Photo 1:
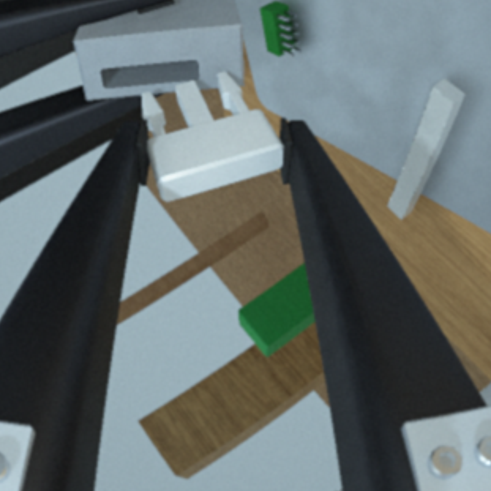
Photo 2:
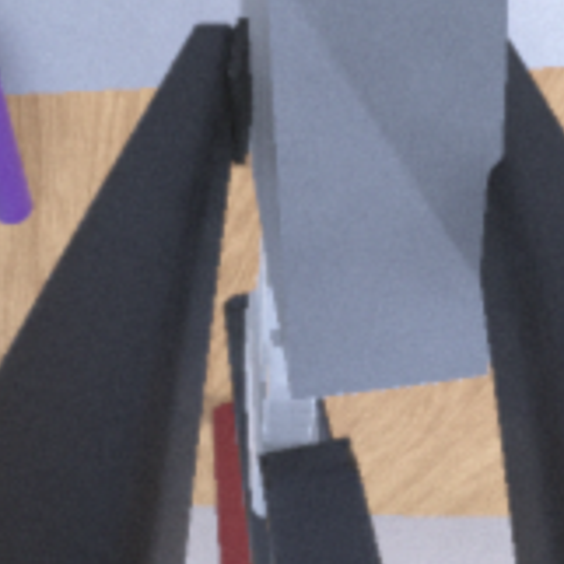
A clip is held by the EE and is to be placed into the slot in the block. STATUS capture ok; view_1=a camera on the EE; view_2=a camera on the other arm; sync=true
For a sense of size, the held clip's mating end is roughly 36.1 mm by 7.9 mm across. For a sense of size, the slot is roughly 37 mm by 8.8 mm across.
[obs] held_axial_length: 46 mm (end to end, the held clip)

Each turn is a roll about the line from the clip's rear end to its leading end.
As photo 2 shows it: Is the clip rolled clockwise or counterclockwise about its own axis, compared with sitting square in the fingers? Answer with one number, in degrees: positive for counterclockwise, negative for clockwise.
-6
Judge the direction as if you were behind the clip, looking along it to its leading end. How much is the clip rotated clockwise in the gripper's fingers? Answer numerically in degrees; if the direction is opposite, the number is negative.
-6
